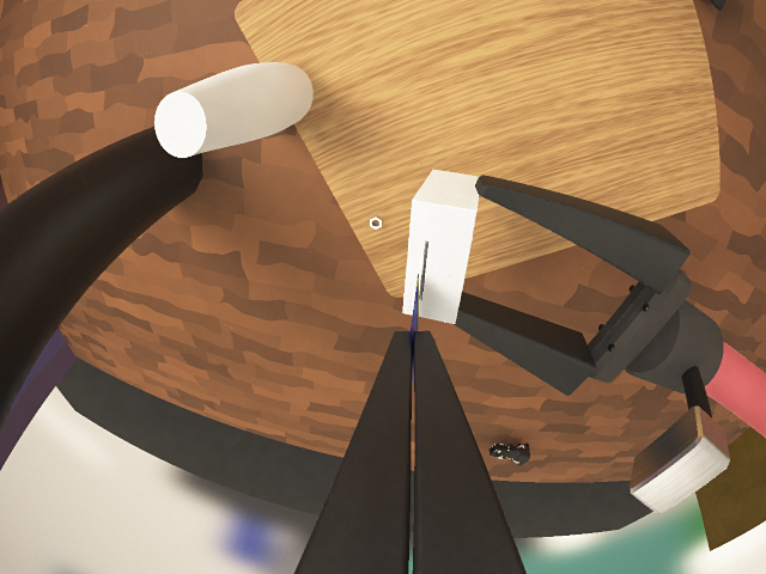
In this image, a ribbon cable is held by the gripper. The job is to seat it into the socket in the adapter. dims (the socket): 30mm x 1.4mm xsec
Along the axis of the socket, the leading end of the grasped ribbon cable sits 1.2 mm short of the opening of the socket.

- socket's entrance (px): x=423, y=272
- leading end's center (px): x=418, y=301
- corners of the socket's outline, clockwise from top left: x=425, y=241, x=428, y=241, x=421, y=300, x=418, y=299
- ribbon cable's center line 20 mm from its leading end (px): x=415, y=329
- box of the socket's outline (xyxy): [418, 241, 428, 300]
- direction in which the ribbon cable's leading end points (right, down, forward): [0.15, -0.55, 0.82]
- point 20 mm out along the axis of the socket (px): x=413, y=298
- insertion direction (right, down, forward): [0.29, -0.54, 0.79]
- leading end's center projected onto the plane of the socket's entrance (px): x=419, y=299
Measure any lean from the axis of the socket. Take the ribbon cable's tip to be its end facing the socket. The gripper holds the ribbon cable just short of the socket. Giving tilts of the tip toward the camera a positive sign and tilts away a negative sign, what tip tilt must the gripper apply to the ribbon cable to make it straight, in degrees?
+2°
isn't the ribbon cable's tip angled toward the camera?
no
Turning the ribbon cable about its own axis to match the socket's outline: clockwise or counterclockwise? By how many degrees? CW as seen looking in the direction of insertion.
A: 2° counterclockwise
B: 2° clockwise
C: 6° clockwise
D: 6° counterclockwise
C
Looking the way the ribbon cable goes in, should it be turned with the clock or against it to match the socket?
With it
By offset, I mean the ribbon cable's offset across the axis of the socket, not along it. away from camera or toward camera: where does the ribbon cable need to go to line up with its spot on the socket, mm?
toward camera, 14.8 mm
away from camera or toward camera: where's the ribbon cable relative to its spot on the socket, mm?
away from camera, 14.8 mm
